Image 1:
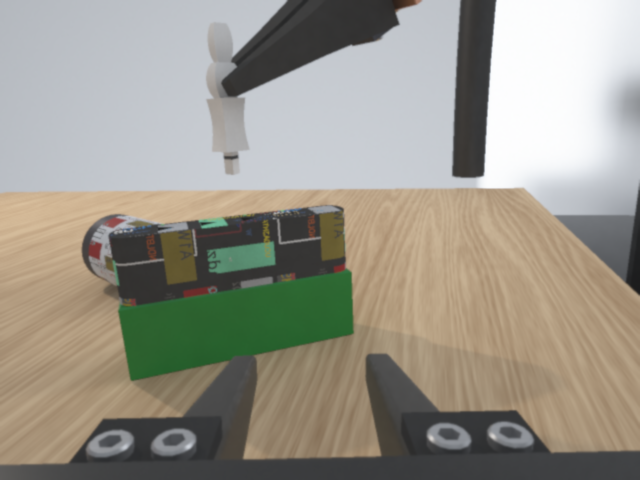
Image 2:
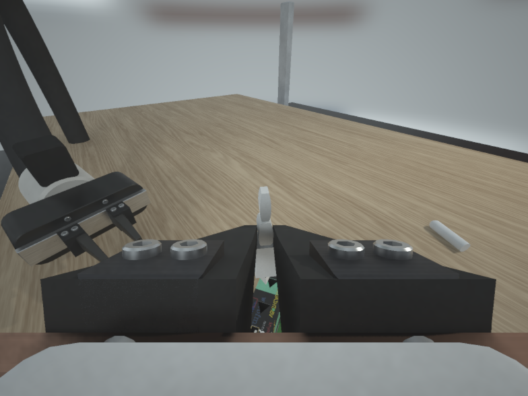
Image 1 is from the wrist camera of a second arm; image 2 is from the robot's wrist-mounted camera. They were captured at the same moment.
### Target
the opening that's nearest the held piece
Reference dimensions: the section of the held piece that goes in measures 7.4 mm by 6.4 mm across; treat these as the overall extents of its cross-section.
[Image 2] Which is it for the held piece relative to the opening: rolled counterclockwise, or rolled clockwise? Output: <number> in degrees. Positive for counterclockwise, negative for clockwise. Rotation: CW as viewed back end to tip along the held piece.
25
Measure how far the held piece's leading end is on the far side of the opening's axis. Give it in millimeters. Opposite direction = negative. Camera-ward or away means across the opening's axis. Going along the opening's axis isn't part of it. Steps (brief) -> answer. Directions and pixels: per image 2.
Image 2: tip at x=265, y=279, opening at x=262, y=306
Image 1: tip at x=233, y=174, opening at x=247, y=218
Let g be the gap along the axis, d the offset away from image 2's camera, and s the offset to the right in image 2
s ≈ 1.4 mm
In image 2 it looks 15.9 mm out along the axis: 0.5 g + 0.87 d - 0.01 s = 15.9
In image 1 it looks 22.7 mm out along the axis: 0.98 g - 0.1 d + 0.19 s = 22.7
Solving: g = 23.4 mm, d = 4.9 mm
Answer: 4.9
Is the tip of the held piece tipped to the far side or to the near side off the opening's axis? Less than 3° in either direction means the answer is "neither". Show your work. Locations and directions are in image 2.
Tip at x=265, y=279
50 mm back along its center line: x=264, y=220
If it were straight, that would be at x=265, y=220
The difference has a component of 0.1 px to the far side
At about 1.2 px/mm, that's 0.1 / 1.2 = 0.1 mm
Its back end leans asin(0.1 / 50) = 0° that way
Answer: neither
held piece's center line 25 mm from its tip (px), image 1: x=228, y=122
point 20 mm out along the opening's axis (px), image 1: x=243, y=179
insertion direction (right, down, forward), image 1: [0.05, 0.96, 0.27]
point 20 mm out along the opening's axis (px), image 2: x=262, y=289
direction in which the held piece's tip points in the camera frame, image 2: [0.01, 0.83, 0.55]
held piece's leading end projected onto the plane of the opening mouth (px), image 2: x=264, y=299
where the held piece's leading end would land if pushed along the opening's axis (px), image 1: x=237, y=219
